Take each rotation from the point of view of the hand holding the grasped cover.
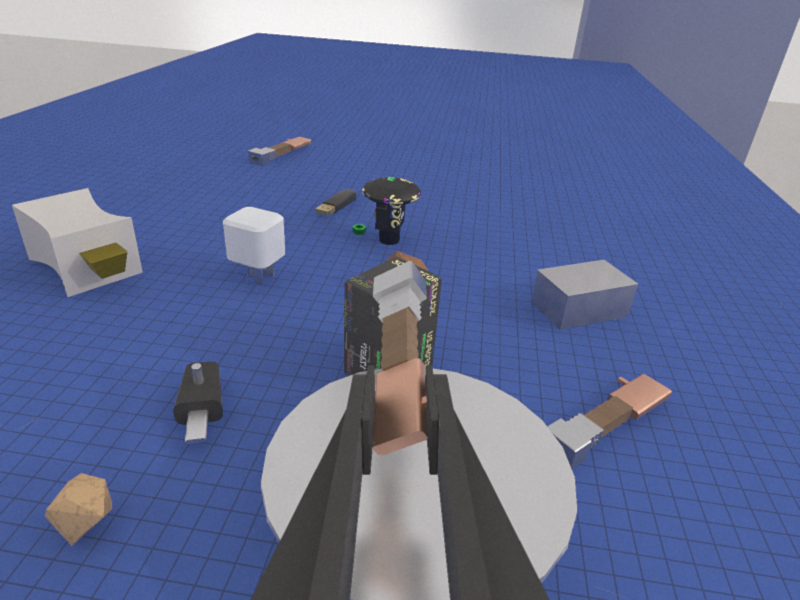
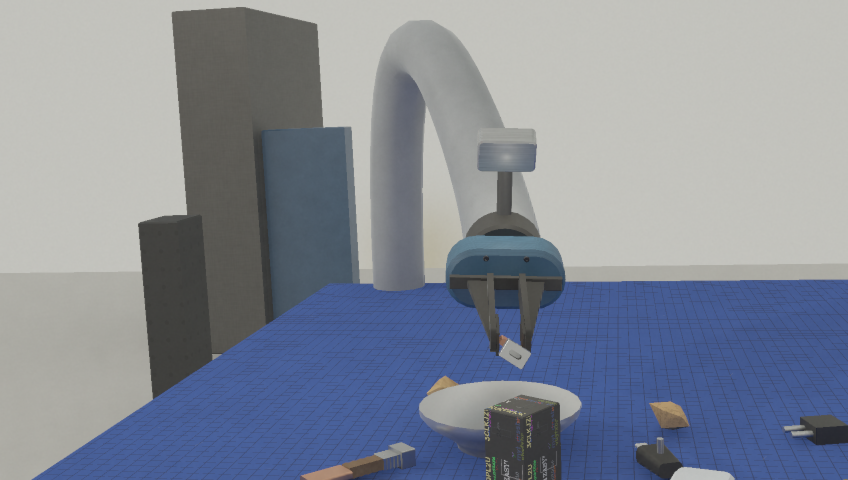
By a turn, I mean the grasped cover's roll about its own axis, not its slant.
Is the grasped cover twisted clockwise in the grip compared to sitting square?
No
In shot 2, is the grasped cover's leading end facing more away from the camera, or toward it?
Toward
